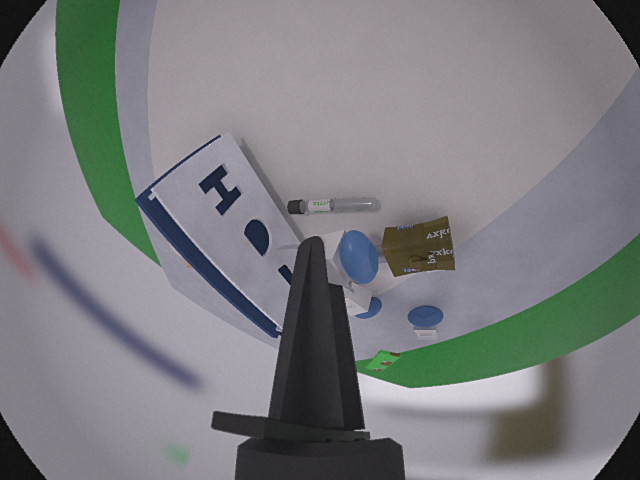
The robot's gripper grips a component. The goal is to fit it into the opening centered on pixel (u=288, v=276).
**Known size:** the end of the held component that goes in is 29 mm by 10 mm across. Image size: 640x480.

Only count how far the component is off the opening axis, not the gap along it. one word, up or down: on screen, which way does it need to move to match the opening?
down
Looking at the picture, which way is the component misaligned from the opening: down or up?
Up
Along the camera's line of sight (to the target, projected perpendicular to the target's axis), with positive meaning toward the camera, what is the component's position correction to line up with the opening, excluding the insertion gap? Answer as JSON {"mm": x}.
{"mm": -13.7}
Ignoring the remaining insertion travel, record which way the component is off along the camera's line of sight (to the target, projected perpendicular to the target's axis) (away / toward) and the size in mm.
Toward, 13.7 mm
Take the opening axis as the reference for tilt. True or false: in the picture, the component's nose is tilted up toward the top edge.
True
